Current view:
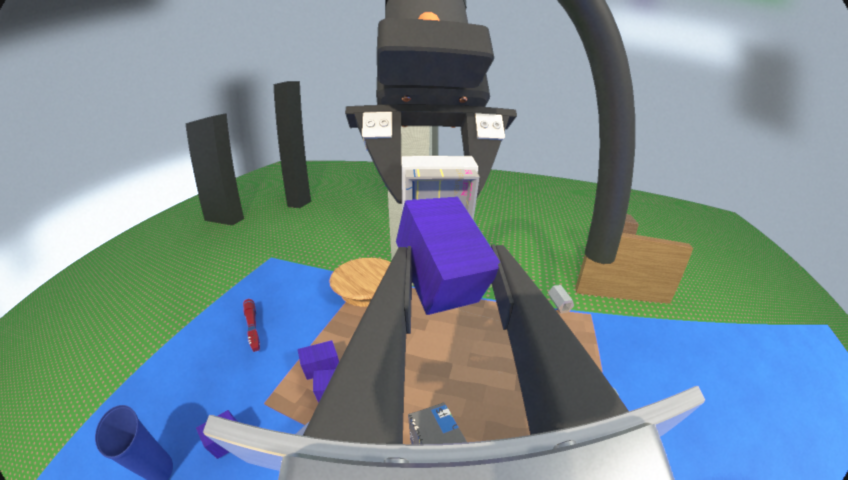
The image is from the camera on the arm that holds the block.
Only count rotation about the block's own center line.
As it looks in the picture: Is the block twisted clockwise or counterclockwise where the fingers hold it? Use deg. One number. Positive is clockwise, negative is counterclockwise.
14
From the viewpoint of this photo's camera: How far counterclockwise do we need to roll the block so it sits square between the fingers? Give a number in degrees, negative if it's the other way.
14
